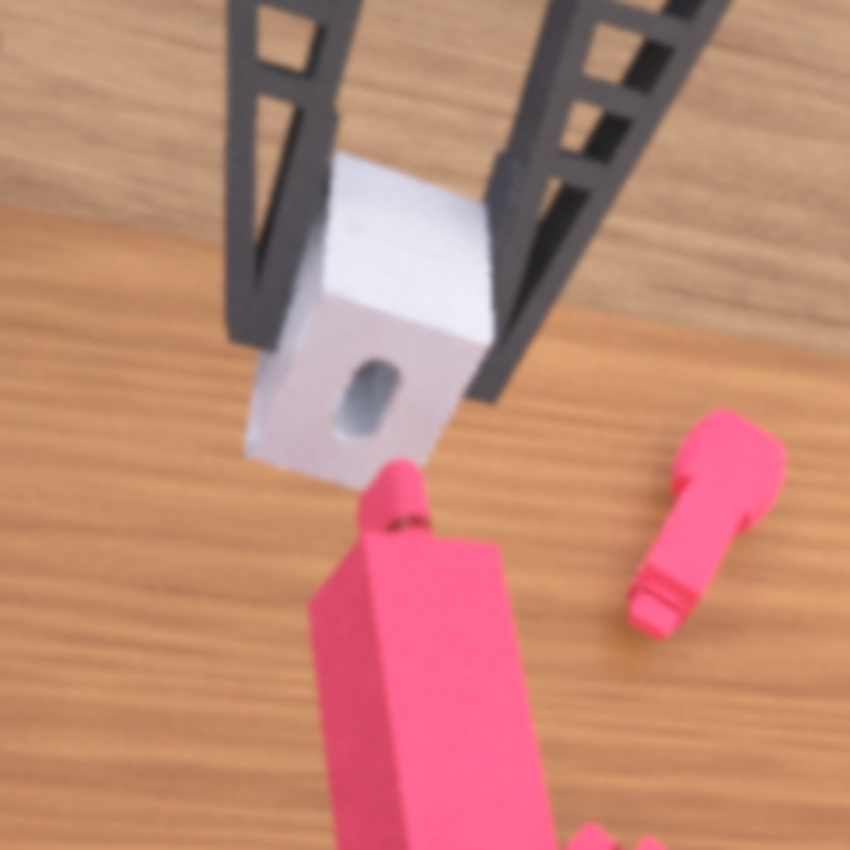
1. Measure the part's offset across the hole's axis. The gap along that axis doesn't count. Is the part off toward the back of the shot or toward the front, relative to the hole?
Toward the back

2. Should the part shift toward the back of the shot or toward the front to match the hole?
Toward the front

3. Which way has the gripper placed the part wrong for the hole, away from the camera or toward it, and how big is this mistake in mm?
Away from the camera, 1.6 mm.

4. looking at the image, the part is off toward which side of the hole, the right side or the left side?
the right side

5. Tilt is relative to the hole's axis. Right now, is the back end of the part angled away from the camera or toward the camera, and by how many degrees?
Away from the camera, 16 degrees

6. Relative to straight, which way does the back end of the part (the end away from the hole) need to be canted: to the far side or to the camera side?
Camera side

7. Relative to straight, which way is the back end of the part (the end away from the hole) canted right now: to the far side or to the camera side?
Far side

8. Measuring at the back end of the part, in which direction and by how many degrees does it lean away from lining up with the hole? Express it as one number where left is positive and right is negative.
-9°
